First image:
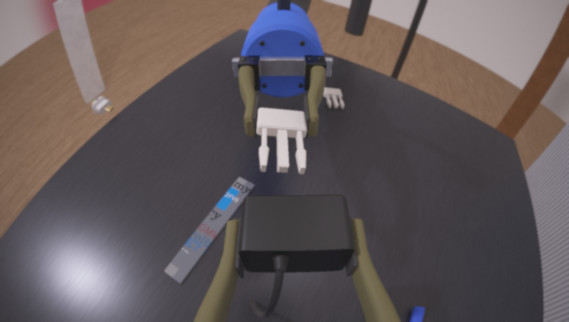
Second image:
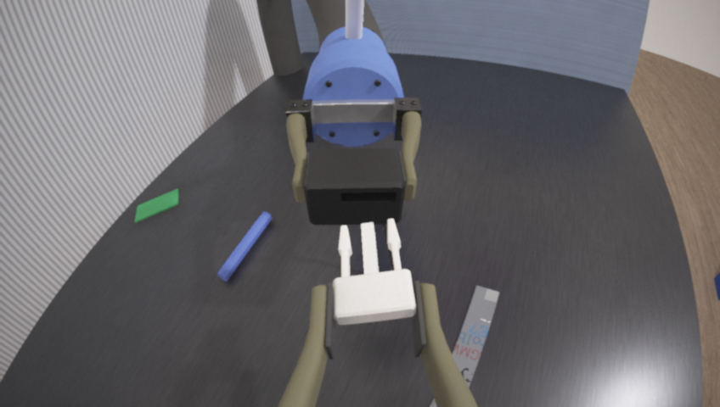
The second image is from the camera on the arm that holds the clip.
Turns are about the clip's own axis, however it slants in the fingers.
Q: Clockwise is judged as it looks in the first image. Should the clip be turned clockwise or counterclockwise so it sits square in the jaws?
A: Counterclockwise
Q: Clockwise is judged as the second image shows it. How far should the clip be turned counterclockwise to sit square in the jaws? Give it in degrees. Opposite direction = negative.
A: -9
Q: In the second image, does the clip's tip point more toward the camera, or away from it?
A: Away
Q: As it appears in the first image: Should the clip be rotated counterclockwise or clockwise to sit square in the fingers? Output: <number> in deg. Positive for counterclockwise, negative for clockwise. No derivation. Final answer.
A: 9
